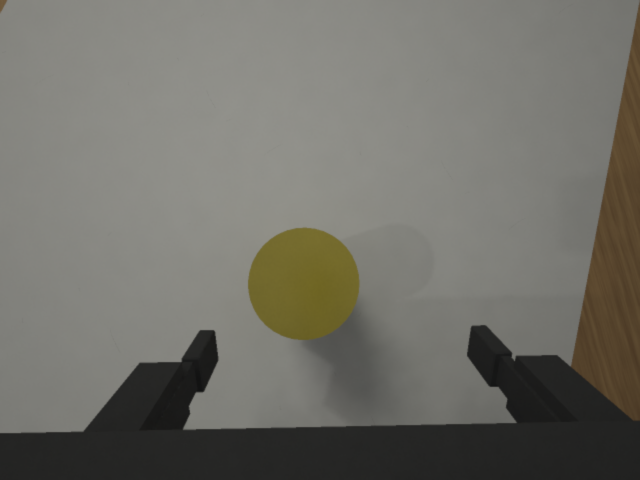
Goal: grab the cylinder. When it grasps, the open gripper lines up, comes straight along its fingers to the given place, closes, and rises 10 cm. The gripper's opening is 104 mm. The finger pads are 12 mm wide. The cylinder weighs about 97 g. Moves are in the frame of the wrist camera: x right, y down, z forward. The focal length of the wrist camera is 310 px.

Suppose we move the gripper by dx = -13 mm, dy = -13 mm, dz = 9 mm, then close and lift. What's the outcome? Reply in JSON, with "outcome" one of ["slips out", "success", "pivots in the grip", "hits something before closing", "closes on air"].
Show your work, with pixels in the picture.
Open fingertips: (194, 310) and (429, 306)
Their height above the table: 56 mm
Way in: clear.
The fingers overlap it by 26 mm from their tips.
Width at the pads: 39 mm
Once gripped, the pads press on it about 15° from head-on.
Weight: about 97 g
Center of mass: (307, 283)
The pads can hold that.
Answer: {"outcome": "success"}
